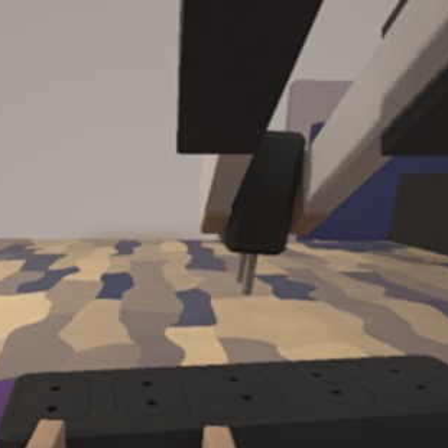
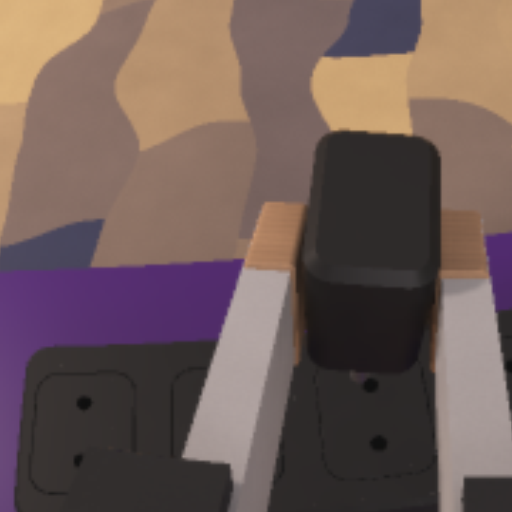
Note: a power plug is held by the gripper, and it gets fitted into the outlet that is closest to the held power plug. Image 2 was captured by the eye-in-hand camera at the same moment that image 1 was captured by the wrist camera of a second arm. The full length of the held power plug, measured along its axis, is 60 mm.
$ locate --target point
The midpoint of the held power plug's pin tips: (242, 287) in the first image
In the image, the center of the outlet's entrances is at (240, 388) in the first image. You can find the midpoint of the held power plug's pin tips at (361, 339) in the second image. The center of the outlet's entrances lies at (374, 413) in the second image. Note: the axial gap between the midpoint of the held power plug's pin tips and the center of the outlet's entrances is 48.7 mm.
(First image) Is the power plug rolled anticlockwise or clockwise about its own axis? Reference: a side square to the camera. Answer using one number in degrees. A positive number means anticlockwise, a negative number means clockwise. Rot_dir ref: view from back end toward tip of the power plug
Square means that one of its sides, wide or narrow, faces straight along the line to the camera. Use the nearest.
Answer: 11
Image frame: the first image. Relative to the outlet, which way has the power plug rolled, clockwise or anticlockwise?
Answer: clockwise
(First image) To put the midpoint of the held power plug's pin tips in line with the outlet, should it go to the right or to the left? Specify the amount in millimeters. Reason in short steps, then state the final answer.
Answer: Tip at (242, 287), outlet at (240, 388)
Gap along the axis ≈ 48.7 mm
Pushed straight in, it lands at (233, 388)
Its miss has a component of 6.3 px to the left
Scale that way ≈ 2.16 px/mm
Offset = 6.3 / 2.16 = 2.9 mm
Answer: right, 2.9 mm
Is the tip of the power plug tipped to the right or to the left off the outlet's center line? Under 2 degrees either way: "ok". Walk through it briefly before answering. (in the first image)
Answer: Tip at (242, 287)
50 mm back along its center line: (262, 161)
If it were straight, that would be at (253, 160)
The difference has a component of 8.4 px to the right
At about 2.66 px/mm, that's 8.4 / 2.66 = 3.2 mm
Its back end leans asin(3.2 / 50) = 4° that way, so its tip points to the left
Answer: left
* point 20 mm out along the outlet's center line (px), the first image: (243, 348)
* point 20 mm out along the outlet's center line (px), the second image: (374, 386)
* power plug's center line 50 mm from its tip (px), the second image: (372, 226)
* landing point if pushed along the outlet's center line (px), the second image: (363, 415)
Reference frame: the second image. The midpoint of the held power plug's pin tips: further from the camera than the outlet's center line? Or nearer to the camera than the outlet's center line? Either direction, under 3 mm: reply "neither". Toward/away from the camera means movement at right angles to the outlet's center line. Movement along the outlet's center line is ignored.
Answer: neither
